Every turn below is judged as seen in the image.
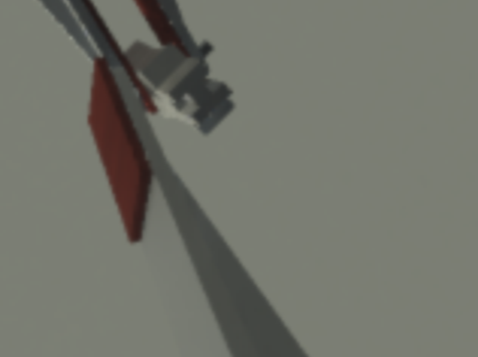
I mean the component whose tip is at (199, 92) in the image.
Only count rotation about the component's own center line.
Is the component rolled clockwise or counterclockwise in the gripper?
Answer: Counterclockwise

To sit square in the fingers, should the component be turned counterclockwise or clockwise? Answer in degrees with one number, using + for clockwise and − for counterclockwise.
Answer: 13
